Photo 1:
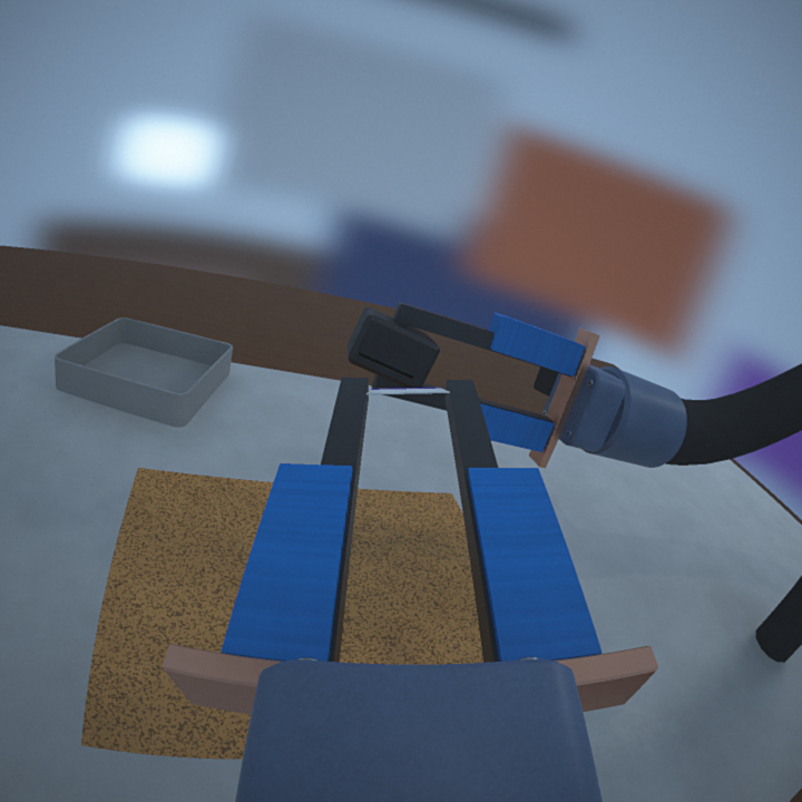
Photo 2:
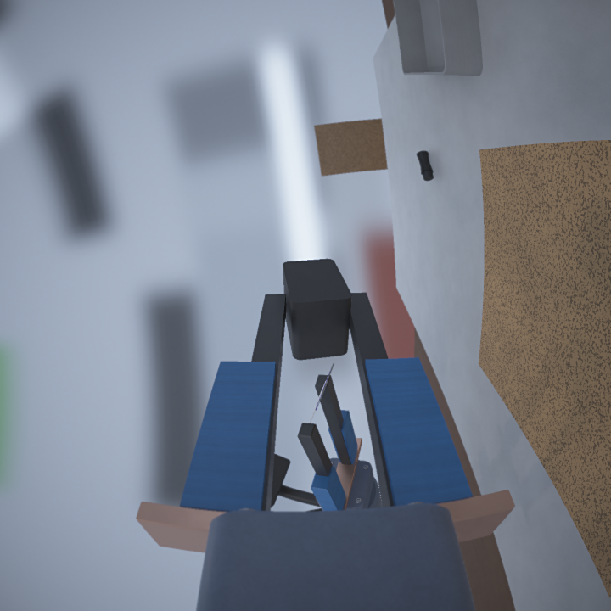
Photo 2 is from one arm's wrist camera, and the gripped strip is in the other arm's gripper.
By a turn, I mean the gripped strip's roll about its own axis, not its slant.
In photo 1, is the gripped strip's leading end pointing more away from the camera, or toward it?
Away
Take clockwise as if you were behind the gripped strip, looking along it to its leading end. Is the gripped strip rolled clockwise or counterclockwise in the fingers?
Counterclockwise
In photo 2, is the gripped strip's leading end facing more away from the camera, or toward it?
Toward
